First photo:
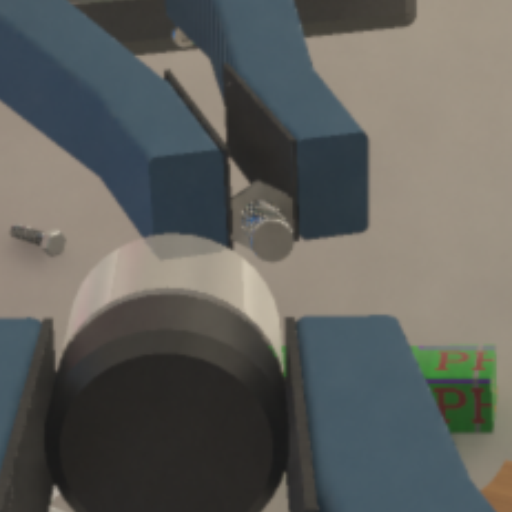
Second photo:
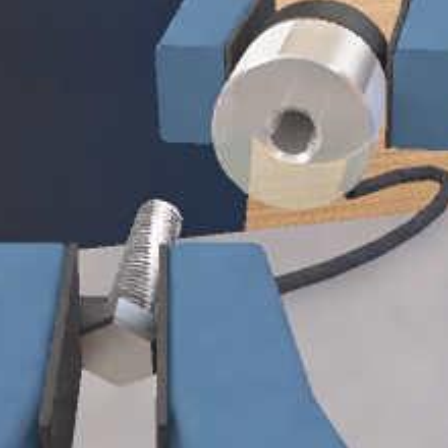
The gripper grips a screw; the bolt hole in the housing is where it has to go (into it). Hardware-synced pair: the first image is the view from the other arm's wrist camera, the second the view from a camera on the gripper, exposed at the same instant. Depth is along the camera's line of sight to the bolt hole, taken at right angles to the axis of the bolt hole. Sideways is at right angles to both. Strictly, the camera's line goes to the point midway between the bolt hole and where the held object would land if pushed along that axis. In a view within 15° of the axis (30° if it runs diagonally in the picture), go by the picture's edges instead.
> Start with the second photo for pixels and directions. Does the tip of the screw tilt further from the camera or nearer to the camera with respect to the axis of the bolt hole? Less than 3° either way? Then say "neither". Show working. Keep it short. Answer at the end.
Tip at (159, 218)
20 mm back along its center line: (121, 338)
If it were straight, that would be at (109, 304)
The difference has a component of 26.4 px further from the camera
At about 8.95 px/mm, that's 26.4 / 8.95 = 2.9 mm
Its back end leans asin(2.9 / 20) = 8° that way, so its tip points nearer to the camera
=> Nearer

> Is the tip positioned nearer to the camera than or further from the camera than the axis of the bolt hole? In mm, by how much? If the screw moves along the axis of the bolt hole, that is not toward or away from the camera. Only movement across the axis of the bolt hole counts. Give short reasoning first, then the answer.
The second photo: tip at (159, 218), bolt hole at (292, 135)
The first photo: tip at (272, 240), bolt hole at (175, 332)
Let g be the gap along the axis, d the offset away from the second photo's camera, and s the offset to the right in the second photo
s ≈ -9.0 mm
In the second photo it looks 13.5 mm out along the axis: 0.38 g + 0.92 d + 0.06 s = 13.5
In the first photo it looks 10.8 mm out along the axis: 0.37 g - 0.79 d - 0.49 s = 10.8
Solving: g = 26.5 mm, d = 4.3 mm
=> 4.3 mm further

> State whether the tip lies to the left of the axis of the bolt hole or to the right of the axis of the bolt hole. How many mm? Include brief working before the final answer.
Tip at (159, 218), bolt hole at (292, 135)
Gap along the axis ≈ 26.2 mm
Pushed straight in, it lands at (210, 131)
Its miss has a component of 74.8 px to the left
Scale that way ≈ 8.31 px/mm
Offset = 74.8 / 8.31 = 9.0 mm
=> 9.0 mm left

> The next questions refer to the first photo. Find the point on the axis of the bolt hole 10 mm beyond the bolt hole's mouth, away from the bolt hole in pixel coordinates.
(177, 295)

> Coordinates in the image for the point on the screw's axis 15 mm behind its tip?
(263, 223)

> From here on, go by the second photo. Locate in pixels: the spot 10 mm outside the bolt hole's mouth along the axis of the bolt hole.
(278, 166)

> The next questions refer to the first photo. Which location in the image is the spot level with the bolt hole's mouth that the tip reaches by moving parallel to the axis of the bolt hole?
(281, 329)
